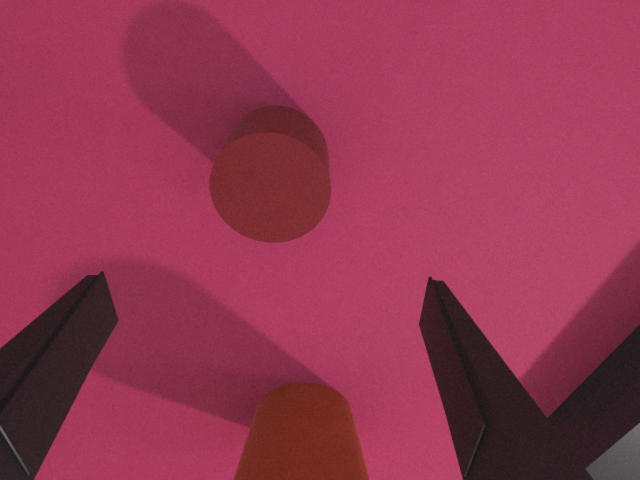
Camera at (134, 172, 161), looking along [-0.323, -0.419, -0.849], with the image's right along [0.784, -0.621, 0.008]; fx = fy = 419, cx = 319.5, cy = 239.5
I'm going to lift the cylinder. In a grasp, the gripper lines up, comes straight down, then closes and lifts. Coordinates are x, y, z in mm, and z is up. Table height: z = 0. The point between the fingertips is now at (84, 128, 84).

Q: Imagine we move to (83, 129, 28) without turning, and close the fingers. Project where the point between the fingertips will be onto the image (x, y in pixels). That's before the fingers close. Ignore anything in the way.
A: (279, 196)

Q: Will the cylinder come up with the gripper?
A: Yes

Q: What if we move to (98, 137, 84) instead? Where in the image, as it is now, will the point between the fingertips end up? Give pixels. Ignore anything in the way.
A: (287, 242)

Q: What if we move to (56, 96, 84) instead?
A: (270, 411)

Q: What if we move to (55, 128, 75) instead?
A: (192, 331)

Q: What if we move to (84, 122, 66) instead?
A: (289, 272)
